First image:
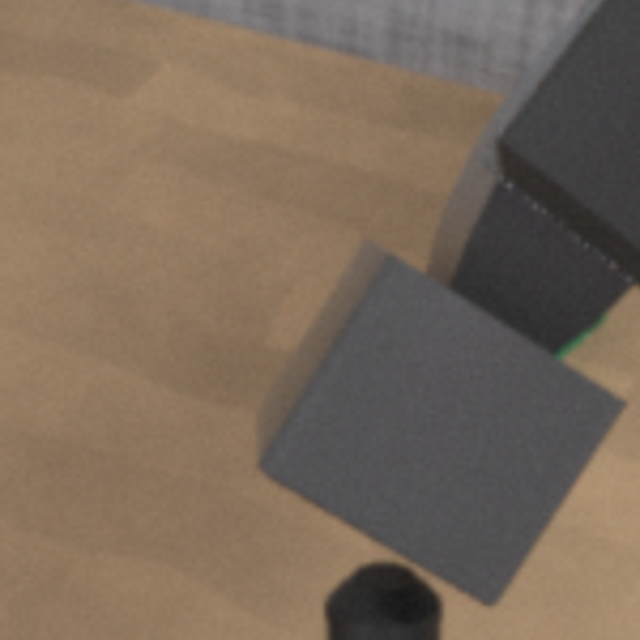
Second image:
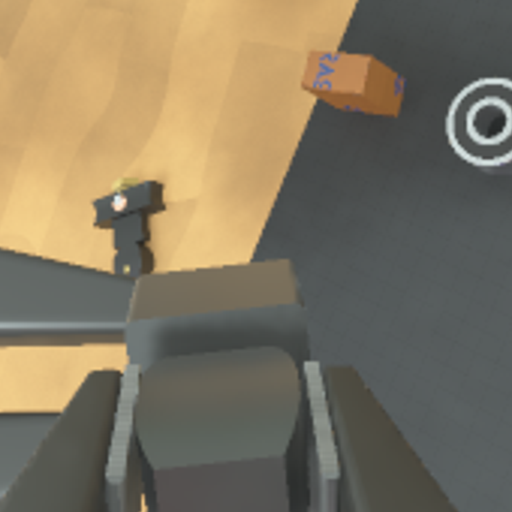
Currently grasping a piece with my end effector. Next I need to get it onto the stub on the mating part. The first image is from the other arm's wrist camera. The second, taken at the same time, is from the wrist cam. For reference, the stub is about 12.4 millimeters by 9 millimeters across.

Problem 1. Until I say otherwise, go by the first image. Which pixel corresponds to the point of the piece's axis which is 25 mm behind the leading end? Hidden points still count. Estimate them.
x=543, y=223
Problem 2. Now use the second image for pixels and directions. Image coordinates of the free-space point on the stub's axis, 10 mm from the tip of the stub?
x=214, y=335
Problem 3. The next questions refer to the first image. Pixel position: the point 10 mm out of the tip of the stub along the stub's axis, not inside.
x=384, y=445
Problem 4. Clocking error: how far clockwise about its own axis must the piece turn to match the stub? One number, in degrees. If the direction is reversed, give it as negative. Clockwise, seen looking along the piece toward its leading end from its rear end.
5.6
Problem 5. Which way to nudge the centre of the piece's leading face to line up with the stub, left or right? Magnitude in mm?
Right, 1.4 mm
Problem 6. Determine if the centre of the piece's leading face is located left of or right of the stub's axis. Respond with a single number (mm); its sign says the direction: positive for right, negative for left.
-1.4
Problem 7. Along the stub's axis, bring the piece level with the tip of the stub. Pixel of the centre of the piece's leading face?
x=365, y=572
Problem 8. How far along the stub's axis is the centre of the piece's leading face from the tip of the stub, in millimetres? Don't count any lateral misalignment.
5.4 mm
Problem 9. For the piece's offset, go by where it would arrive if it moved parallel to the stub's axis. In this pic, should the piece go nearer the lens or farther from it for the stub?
Nearer
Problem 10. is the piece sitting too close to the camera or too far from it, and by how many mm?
too far from the camera, 0.9 mm
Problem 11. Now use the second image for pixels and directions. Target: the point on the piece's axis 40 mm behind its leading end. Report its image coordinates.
x=223, y=485
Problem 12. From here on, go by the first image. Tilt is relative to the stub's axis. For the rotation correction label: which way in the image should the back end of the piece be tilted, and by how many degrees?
Left, 32.2°
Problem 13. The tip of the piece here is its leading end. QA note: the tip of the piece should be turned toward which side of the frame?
Right
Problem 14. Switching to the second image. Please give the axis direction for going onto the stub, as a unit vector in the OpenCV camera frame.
[0.02, 0.42, 0.91]
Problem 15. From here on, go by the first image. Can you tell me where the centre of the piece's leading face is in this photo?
x=365, y=503
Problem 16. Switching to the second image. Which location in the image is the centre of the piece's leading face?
x=221, y=330
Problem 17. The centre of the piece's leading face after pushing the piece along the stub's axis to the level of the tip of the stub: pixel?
x=222, y=336
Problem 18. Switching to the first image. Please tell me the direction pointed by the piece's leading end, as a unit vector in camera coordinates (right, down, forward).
[-0.53, 0.84, 0.08]
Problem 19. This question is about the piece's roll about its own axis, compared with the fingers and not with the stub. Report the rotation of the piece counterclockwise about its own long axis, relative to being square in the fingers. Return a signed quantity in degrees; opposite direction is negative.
5.6
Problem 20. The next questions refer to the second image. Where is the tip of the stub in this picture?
x=216, y=346
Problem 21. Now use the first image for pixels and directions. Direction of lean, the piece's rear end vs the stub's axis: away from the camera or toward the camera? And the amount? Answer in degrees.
Away, 2.0 degrees
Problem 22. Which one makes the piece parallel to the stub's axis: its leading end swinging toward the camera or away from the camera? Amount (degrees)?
Away, 2.0 degrees
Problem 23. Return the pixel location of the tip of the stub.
x=384, y=575
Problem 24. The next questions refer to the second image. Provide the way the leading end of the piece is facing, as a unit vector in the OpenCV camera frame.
[-0.02, -0.13, 0.99]
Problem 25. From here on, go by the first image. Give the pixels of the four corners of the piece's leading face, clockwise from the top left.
x=254, y=410, x=451, y=528, x=498, y=614, x=254, y=471
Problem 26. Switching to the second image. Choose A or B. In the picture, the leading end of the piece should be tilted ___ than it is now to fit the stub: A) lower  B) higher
A
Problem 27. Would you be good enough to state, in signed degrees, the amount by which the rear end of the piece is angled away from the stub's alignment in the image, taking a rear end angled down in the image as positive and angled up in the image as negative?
+32.1°
